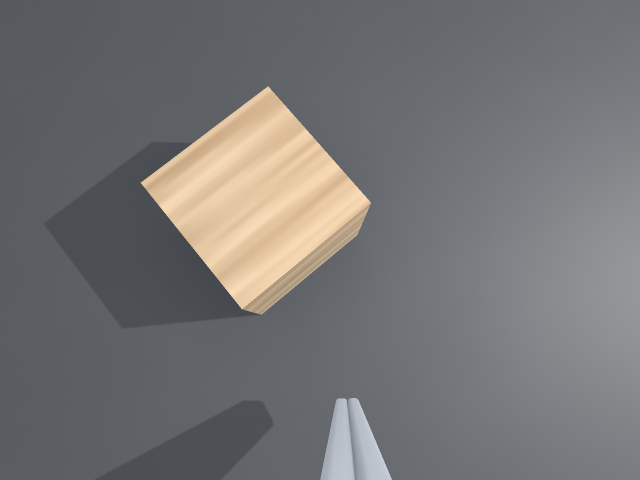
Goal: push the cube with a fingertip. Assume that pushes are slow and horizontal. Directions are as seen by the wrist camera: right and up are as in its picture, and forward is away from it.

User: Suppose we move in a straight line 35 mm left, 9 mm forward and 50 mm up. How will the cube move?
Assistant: It slides, and turns clockwise by about 20° (seen from above).

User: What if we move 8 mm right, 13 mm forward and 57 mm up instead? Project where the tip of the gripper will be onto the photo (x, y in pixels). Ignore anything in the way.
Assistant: (366, 239)

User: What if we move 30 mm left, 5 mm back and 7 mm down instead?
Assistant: (255, 436)

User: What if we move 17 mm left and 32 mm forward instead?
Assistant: (300, 381)
